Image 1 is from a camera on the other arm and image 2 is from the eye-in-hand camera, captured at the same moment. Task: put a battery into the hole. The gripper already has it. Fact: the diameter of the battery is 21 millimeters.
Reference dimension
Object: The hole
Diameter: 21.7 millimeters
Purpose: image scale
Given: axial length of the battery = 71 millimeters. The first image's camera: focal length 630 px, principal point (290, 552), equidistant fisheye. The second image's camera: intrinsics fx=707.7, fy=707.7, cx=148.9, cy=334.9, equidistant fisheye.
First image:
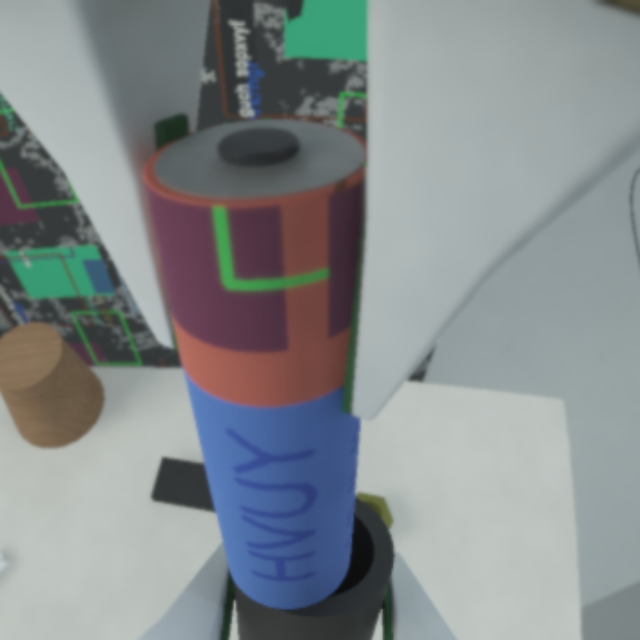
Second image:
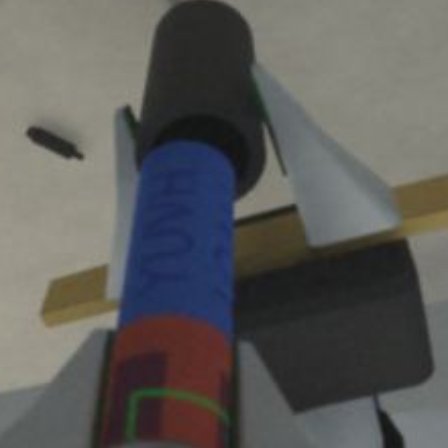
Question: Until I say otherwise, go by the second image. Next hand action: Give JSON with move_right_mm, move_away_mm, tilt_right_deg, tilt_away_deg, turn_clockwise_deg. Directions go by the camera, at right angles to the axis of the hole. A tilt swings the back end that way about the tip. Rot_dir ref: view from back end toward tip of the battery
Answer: {"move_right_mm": 2.7, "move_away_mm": -4.6, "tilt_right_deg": 1, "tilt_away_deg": -7, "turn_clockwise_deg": 0}
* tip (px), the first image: (288, 555)
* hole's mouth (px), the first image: (313, 546)
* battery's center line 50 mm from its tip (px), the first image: (271, 319)
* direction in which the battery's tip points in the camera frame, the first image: [0.04, 0.52, 0.86]
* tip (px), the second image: (187, 176)
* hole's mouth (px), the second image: (200, 157)
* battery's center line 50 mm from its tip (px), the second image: (171, 365)
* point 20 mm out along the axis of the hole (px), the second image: (198, 212)
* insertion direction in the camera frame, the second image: [0.07, -0.73, 0.67]
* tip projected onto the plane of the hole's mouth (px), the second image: (187, 173)
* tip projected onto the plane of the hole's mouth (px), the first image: (288, 559)
